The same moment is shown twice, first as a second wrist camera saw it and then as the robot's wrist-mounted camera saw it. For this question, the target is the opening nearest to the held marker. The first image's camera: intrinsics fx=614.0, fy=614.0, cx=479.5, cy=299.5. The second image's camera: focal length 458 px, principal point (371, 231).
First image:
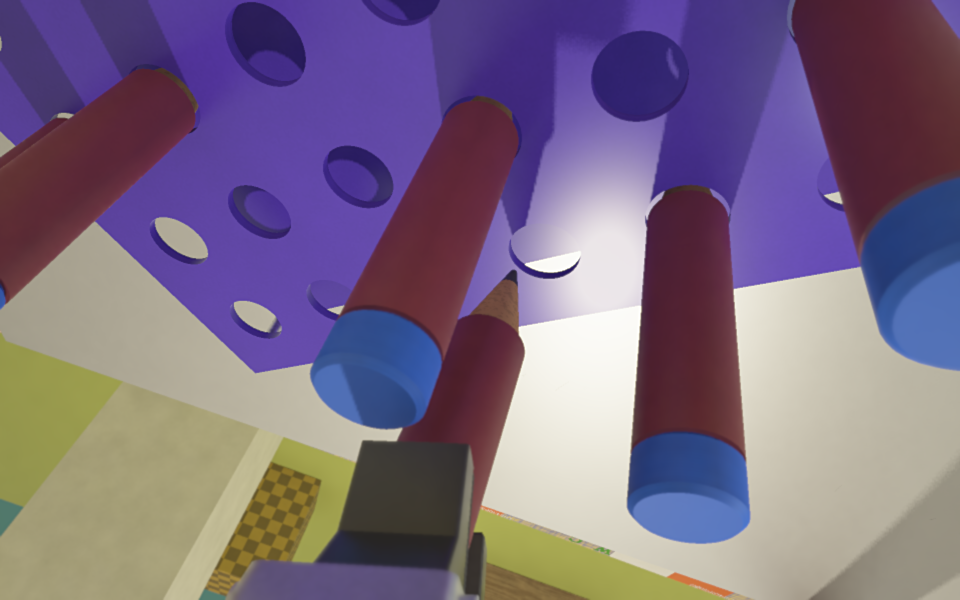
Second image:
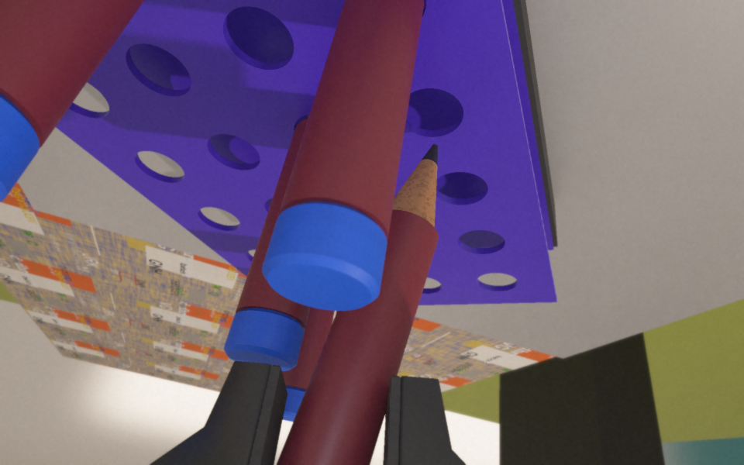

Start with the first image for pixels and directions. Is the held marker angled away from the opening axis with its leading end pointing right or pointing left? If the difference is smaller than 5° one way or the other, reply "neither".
neither
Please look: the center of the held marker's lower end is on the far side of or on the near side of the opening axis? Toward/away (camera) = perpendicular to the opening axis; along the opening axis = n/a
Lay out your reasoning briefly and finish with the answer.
The first image: leading end at (513, 272), opening at (544, 252)
The second image: leading end at (435, 146), opening at (430, 114)
Let g be the gap along the axis, d the offset away from the first image's camera, and s the offset to the right in the first image
s ≈ -5.7 mm
In the first image it looks 6.2 mm out along the axis: 0.66 g + 0.75 d + 0.02 s = 6.2
In the second image it looks 2.2 mm across the axis (right is positive): 0.97 d + 0.24 s = 2.2
Solving: g = 5.4 mm, d = 3.7 mm
So: Far side
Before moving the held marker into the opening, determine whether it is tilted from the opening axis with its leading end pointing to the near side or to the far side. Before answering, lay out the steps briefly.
If it were straight, the held marker would be seen about 44° from end-on
It's seen about 34° from end-on
Its back end leans 44 - 34 = 10° to the near side, so its leading end points to the far side
So: Far side
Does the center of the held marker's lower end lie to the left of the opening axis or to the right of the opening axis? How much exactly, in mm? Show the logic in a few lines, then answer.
Leading end at (513, 272), opening at (544, 252)
Gap along the axis ≈ 5.3 mm
Pushed straight in, it lands at (518, 257)
Its miss has a component of 23.9 px left
Scale that way ≈ 4.17 px/mm
Offset = 23.9 / 4.17 = 5.7 mm
So: Left, 5.7 mm
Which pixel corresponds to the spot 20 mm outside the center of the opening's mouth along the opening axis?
(529, 312)
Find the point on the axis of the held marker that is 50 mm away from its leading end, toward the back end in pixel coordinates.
(455, 425)
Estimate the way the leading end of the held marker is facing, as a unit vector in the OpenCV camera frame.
[0.24, -0.57, 0.79]
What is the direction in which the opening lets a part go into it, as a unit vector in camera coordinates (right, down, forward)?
[0.23, -0.70, 0.68]
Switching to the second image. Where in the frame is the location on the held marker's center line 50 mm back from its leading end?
(377, 310)
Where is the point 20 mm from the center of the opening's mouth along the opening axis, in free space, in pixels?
(423, 172)
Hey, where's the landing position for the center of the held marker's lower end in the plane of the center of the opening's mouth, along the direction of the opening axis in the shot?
(436, 132)
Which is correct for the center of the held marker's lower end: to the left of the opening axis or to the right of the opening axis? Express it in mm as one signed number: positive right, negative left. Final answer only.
2.1
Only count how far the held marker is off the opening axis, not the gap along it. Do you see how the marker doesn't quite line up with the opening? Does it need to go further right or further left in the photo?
It needs to go further left.
